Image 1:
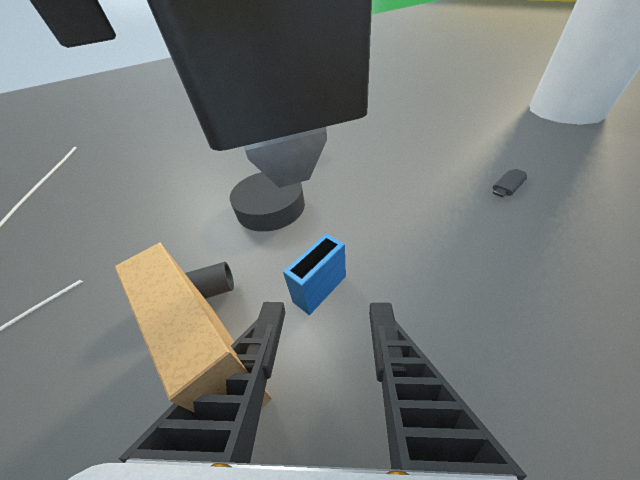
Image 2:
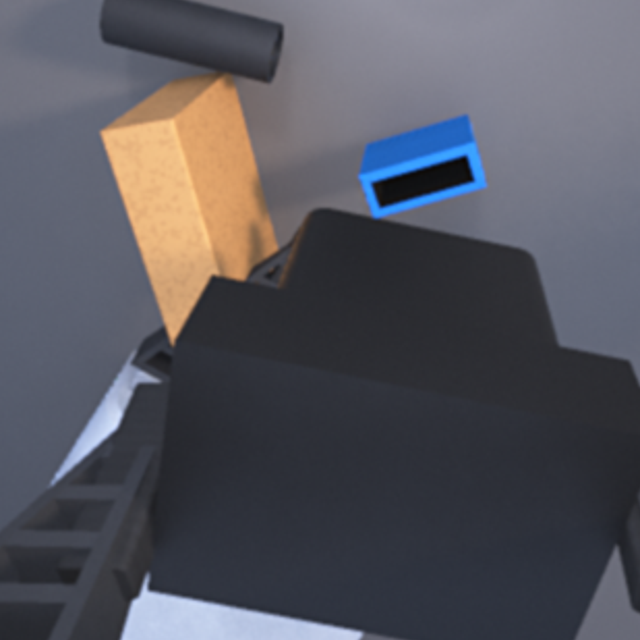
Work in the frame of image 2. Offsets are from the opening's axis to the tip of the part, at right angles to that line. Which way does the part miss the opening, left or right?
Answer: left
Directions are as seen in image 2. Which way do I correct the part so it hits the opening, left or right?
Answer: right
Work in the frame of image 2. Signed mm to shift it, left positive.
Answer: -3.6 mm
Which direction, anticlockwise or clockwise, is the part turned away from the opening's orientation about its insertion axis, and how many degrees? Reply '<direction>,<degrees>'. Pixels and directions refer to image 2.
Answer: clockwise,30
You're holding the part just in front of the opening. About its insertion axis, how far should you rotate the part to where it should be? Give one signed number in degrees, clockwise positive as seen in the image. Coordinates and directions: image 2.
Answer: -30°
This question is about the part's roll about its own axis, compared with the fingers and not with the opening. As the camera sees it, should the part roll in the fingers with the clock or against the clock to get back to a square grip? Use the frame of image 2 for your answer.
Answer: against the clock
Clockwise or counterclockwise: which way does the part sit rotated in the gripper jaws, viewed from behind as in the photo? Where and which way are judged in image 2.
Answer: Clockwise
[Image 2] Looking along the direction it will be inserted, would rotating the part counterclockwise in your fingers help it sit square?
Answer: Yes
